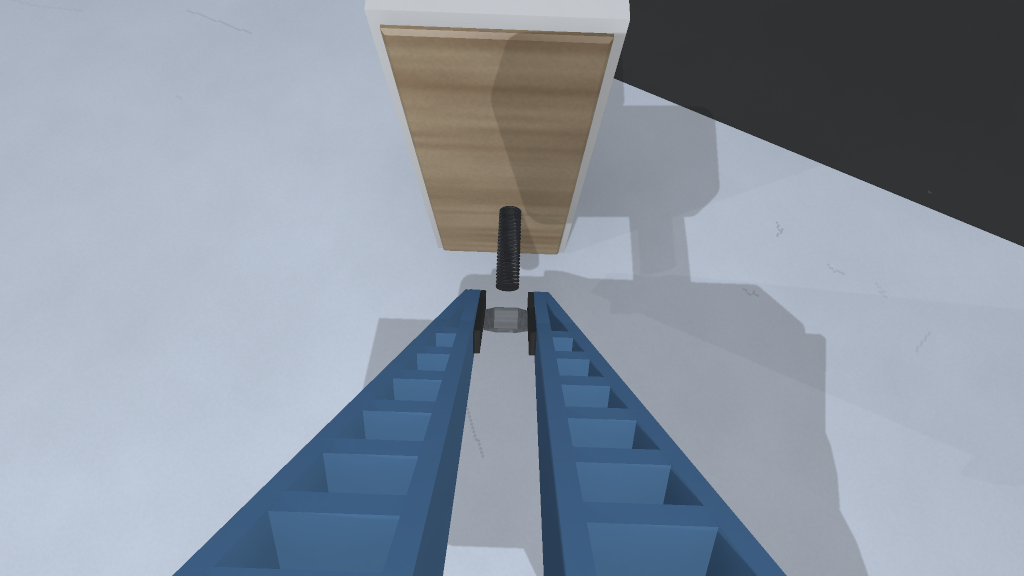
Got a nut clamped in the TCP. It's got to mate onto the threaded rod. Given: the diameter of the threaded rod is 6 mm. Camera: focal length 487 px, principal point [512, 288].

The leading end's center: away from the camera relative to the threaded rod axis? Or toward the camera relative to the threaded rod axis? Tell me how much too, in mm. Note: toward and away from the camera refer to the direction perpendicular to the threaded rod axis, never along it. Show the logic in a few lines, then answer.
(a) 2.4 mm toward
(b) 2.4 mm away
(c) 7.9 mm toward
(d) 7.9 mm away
Leading end at [506, 310], threaded rod at [507, 287]
Gap along the axis ≈ 5.0 mm
Pushed straight on, it lands at [507, 290]
Its miss has a component of 3.2 px away from the camera
Scale that way ≈ 1.33 px/mm
Offset = 3.2 / 1.33 = 2.4 mm
So: b

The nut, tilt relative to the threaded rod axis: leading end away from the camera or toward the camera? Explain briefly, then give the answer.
Leading end at [506, 310]
10 mm back along its center line: [505, 350]
If it were straight, that would be at [504, 349]
The difference has a component of 1.3 px away from the camera
At about 0.88 px/mm, that's 1.3 / 0.88 = 1.5 mm
Its rear end leans asin(1.5 / 10) = 9° that way, so its leading end points toward the camera
So: Toward

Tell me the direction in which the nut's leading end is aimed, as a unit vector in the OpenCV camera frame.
[0.03, -0.98, 0.19]

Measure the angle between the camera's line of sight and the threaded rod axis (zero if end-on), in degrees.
70°

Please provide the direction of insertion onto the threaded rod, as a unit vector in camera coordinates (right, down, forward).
[0.03, -0.94, 0.33]

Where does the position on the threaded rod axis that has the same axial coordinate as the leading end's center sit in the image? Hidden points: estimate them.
[506, 307]

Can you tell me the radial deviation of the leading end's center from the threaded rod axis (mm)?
2.4 mm
